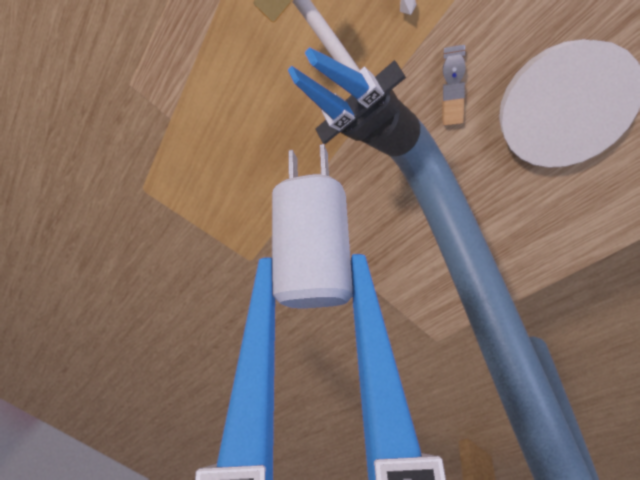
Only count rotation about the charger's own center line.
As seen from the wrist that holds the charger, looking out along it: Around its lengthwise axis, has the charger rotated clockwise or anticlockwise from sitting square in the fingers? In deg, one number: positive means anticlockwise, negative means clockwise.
14.9
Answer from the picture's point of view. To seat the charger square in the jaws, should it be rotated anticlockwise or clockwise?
clockwise
